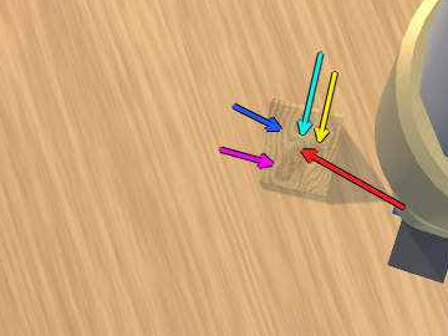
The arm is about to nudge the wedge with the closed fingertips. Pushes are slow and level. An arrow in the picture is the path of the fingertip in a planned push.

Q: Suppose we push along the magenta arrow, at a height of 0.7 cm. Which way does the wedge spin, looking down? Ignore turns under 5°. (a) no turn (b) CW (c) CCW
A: c
